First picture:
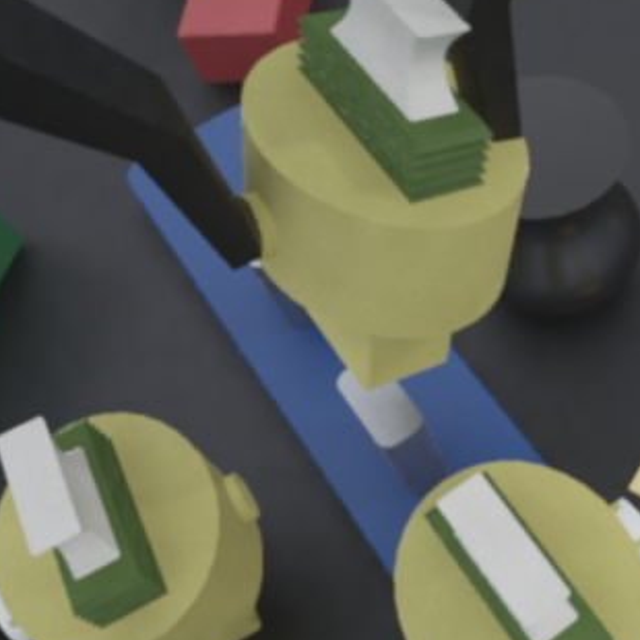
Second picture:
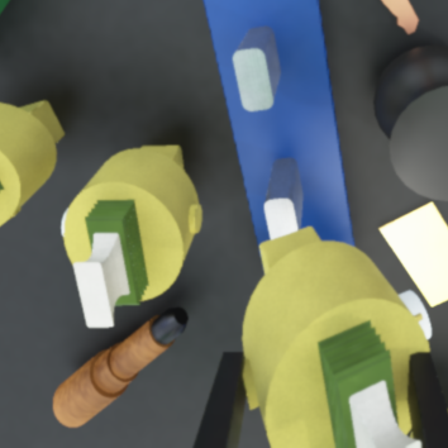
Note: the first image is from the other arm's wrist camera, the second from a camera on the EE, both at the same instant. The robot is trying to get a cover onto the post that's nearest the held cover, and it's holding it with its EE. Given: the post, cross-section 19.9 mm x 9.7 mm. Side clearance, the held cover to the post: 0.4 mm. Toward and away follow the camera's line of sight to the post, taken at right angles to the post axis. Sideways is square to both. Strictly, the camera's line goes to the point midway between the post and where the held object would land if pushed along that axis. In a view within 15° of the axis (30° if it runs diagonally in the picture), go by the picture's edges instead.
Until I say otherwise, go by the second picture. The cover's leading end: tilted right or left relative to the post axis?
left
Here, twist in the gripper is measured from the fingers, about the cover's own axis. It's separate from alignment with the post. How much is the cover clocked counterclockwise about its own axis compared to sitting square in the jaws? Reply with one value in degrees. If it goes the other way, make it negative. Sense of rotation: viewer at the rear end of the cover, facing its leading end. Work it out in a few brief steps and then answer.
Across its leading end, its midline runs from [266, 281] to [318, 262]
Square in the fingers, that would run from [265, 278] to [318, 265]
So it's rolled about 8° counterclockwise
Answer: 8
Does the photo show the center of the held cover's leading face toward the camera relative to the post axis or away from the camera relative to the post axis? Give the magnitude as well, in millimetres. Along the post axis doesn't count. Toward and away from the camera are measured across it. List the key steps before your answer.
The second picture: leading end at [292, 272], post at [282, 224]
The first picture: leading end at [370, 325], post at [379, 400]
Let g be the gap along the axis, d the offset away from the second picture's camera, and s the offset to the right in the second picture
s ≈ 5.0 mm
In the second picture it looks 12.8 mm out along the axis: 0.6 g + 0.8 d - 0.02 s = 12.8
In the first picture it looks 12.2 mm out along the axis: 0.5 g - 0.85 d - 0.15 s = 12.2
Solving: g = 23.4 mm, d = -1.5 mm
Answer: 1.5 mm toward
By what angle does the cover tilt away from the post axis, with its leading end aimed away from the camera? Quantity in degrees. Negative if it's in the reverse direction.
7
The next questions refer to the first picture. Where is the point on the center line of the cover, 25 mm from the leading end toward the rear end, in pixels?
[379, 217]
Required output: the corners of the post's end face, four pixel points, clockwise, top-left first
[332, 379], [374, 351], [427, 423], [384, 452]
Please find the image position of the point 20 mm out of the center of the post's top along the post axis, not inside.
[350, 352]
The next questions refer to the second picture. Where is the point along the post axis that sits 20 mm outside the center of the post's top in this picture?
[276, 265]
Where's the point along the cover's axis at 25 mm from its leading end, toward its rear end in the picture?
[323, 333]
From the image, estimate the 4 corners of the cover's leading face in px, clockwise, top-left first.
[258, 243], [312, 224], [324, 298], [273, 318]
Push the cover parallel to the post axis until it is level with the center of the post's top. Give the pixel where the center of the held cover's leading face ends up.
[297, 222]
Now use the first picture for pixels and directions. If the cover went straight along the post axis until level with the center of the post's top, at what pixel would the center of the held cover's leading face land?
[401, 385]
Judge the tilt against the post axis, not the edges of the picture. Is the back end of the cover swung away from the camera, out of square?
Yes
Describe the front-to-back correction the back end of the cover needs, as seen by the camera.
Leaning toward the camera
